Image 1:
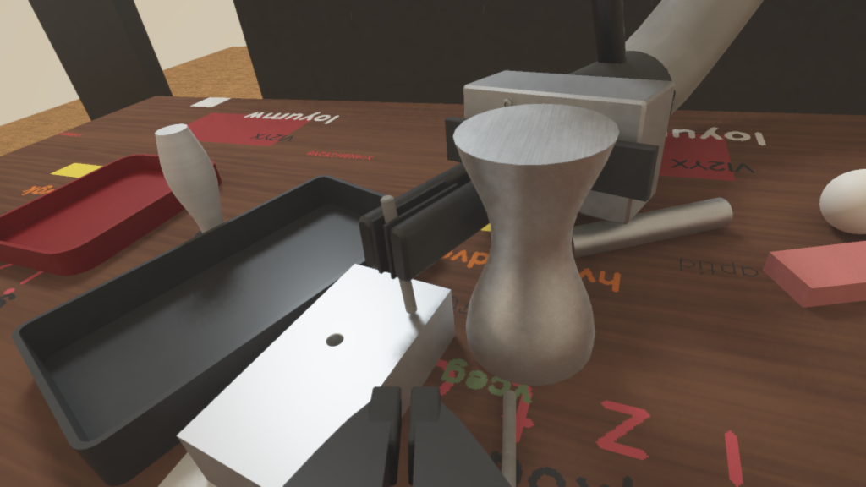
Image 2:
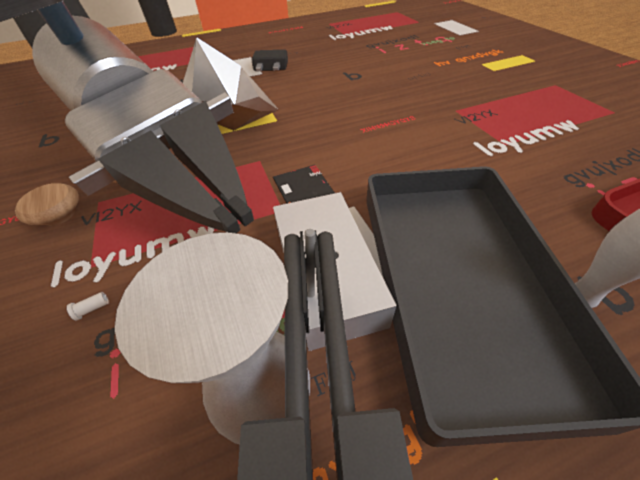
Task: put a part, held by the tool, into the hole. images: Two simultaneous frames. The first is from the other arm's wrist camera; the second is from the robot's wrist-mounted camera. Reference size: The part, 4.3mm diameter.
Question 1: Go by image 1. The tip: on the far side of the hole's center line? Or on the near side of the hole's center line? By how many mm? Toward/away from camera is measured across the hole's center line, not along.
far side, 3.1 mm
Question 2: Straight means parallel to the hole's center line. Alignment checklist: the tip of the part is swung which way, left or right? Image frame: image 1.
right
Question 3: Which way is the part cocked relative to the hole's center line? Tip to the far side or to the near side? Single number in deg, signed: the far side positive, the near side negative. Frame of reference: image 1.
-2.5
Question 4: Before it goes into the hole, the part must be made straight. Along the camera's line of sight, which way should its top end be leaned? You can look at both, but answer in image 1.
Toward the camera
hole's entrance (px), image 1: (334, 339)
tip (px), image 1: (411, 311)
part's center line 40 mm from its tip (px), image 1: (390, 215)
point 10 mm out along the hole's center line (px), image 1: (328, 318)
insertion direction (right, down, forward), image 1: [0.10, 0.82, 0.56]
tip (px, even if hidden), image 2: (310, 294)
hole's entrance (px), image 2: (333, 255)
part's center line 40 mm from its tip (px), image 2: (310, 242)
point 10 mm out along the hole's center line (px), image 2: (333, 243)
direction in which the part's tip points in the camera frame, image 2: [-0.01, 0.67, 0.75]
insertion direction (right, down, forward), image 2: [0.04, 0.66, 0.75]
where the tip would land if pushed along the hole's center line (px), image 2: (310, 296)
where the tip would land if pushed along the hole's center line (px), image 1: (412, 313)
